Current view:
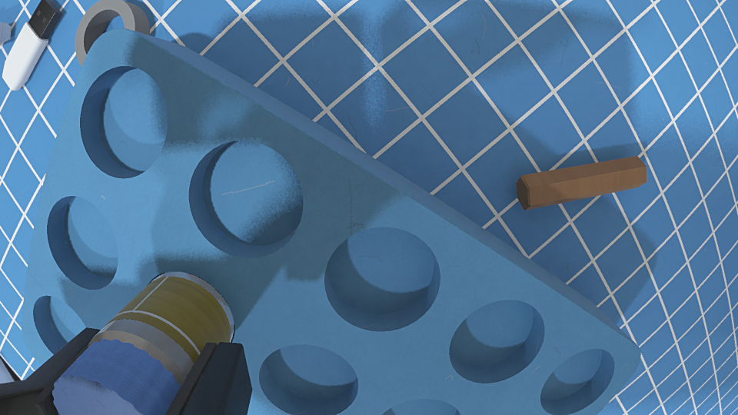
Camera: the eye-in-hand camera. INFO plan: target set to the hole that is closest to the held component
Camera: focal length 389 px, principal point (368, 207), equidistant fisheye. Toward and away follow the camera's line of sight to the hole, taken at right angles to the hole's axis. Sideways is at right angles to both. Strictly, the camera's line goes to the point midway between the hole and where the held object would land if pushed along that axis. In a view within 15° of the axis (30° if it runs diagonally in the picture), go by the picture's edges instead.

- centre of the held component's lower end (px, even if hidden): (189, 313)
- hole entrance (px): (186, 318)
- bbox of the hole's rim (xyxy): [142, 271, 234, 360]
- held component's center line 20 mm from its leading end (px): (158, 356)
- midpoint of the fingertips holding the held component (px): (161, 360)
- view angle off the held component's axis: 39°
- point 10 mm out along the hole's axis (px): (172, 337)
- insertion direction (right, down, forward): [-0.02, -0.25, 0.97]
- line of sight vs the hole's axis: 40°
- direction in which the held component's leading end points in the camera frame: [-0.02, -0.25, 0.97]
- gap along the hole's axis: 2.9 mm
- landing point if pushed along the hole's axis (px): (193, 308)

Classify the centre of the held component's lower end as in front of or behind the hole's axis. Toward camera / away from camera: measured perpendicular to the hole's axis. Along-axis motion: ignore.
in front

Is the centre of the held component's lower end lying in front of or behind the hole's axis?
in front
